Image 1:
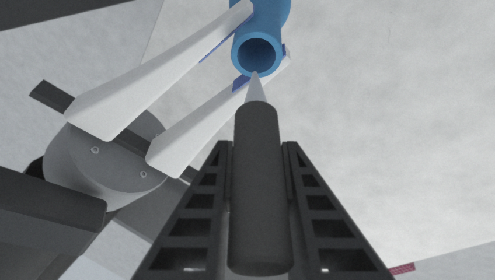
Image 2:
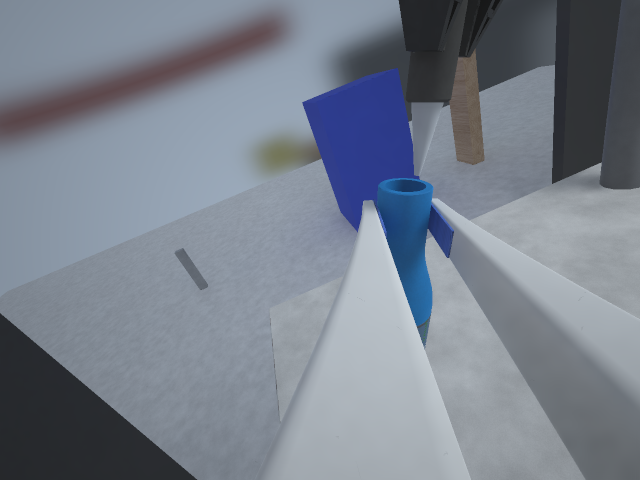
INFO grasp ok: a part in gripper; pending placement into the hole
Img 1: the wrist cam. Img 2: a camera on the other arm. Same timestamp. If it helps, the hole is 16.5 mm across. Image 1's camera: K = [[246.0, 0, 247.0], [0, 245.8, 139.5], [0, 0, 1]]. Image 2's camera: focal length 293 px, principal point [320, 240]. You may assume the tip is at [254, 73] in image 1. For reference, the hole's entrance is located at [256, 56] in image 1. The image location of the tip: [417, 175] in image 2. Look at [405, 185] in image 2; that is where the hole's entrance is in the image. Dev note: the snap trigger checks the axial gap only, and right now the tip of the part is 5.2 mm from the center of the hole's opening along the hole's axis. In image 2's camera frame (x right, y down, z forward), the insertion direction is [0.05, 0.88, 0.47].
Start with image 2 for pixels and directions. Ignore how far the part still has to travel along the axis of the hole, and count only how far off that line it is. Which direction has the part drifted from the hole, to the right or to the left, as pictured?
It has drifted to the right.
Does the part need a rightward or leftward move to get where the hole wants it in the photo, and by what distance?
Leftward, 4.2 mm
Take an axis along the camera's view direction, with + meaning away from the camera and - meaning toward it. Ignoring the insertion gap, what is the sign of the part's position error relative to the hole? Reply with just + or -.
-
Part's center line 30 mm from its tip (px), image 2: [429, 89]
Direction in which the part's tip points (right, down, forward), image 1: [0.00, -0.76, 0.65]
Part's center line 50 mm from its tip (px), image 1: [257, 171]
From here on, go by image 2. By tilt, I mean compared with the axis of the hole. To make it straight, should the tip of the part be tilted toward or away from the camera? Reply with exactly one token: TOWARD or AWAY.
AWAY
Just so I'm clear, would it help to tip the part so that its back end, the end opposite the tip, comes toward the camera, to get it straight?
Yes
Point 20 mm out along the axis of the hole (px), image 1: [254, 85]
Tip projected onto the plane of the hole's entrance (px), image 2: [415, 187]
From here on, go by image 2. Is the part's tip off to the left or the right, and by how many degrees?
The left, 2°
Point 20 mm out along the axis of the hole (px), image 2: [409, 134]
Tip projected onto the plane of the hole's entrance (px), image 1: [255, 66]
